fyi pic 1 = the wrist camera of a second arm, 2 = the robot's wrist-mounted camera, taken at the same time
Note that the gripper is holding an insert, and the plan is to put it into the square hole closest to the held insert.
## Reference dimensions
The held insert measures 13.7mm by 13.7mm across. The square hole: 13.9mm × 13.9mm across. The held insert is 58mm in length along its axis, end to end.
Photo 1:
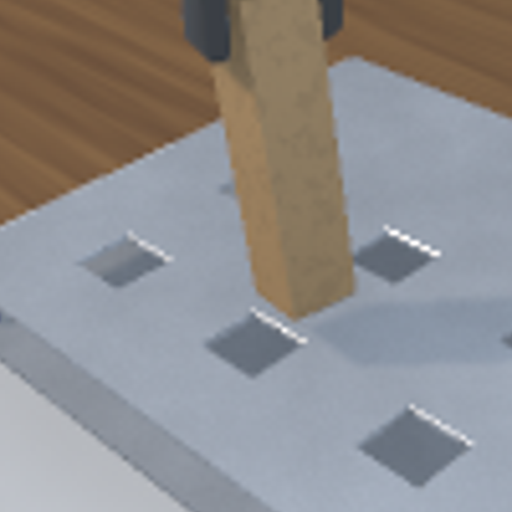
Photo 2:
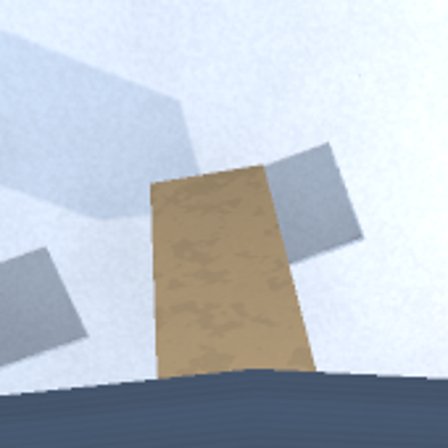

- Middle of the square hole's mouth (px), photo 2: (295, 210)
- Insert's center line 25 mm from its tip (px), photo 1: (286, 174)
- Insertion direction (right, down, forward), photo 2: [-0.03, -0.32, 0.95]
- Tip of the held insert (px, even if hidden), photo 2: (215, 221)
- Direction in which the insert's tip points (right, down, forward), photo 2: [-0.11, -0.43, 0.90]
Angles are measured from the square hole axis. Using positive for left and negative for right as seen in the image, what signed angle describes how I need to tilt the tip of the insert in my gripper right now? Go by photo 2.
-5°
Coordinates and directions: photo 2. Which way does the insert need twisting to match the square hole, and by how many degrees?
Counterclockwise, 12°
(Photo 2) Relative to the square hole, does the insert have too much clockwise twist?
Yes.
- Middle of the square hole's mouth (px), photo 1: (253, 343)
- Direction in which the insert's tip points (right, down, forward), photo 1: [0.15, 0.80, 0.58]
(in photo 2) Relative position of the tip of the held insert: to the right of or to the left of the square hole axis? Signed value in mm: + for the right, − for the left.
-10
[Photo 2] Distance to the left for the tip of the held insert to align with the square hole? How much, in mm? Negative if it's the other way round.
-10
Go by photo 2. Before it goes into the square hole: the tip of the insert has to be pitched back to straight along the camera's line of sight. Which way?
Away from the lens
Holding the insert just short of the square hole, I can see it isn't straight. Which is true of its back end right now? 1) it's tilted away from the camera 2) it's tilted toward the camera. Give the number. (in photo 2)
1
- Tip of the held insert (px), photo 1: (306, 295)
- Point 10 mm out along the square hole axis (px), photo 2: (299, 237)
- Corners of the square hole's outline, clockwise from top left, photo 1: (201, 344), (254, 311), (305, 342), (252, 377)
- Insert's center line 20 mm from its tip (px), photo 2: (227, 306)
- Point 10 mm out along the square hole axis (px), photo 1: (251, 301)
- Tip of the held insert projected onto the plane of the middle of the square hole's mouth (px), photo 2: (216, 196)
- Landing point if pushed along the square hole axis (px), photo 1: (306, 334)
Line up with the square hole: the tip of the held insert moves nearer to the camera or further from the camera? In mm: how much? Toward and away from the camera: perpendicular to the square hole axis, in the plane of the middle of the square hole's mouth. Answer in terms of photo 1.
2 mm nearer
